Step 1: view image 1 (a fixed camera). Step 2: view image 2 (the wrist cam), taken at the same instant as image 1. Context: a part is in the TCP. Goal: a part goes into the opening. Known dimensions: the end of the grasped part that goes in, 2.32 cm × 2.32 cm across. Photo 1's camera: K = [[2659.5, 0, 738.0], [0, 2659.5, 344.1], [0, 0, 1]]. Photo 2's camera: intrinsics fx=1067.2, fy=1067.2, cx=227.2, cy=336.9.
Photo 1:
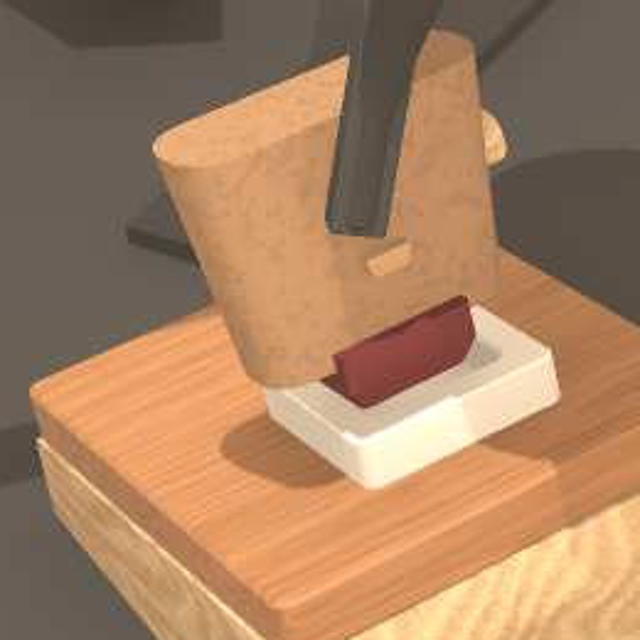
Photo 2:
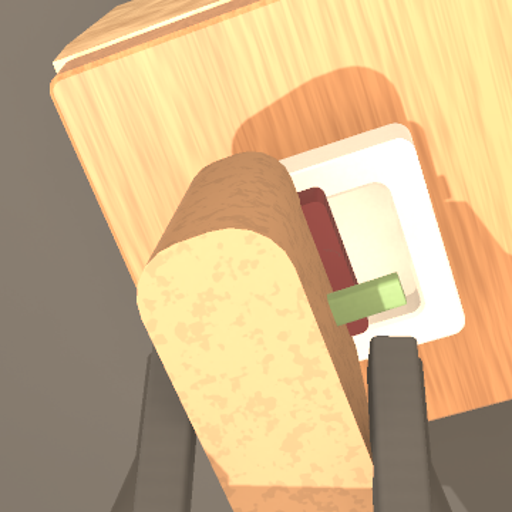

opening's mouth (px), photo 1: (402, 360)
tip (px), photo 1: (385, 366)
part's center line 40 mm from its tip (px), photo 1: (326, 137)
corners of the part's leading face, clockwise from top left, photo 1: (304, 372), (406, 324), (467, 360), (364, 410)
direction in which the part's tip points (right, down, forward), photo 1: [0.16, 0.86, 0.48]
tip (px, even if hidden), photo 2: (276, 262)
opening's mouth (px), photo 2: (333, 270)
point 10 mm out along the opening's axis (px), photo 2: (335, 296)
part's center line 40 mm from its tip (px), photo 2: (272, 389)
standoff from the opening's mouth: 4.8 mm
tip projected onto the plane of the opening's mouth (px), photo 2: (277, 250)
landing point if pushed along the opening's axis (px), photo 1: (392, 392)

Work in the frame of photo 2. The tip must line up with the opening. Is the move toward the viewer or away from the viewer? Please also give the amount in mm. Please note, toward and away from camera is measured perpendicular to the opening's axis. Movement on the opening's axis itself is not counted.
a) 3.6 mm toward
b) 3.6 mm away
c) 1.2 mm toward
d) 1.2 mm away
b

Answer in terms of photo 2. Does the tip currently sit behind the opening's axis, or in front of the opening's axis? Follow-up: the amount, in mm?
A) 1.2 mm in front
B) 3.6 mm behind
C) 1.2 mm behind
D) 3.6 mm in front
D

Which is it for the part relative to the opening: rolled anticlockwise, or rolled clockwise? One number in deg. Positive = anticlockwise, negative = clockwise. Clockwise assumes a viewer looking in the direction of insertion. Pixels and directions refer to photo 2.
1

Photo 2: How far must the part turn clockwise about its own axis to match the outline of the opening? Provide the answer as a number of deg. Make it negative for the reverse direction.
1

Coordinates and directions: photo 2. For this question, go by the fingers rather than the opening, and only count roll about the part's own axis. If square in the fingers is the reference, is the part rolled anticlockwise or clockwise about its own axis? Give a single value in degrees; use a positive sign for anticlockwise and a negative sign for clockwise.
21
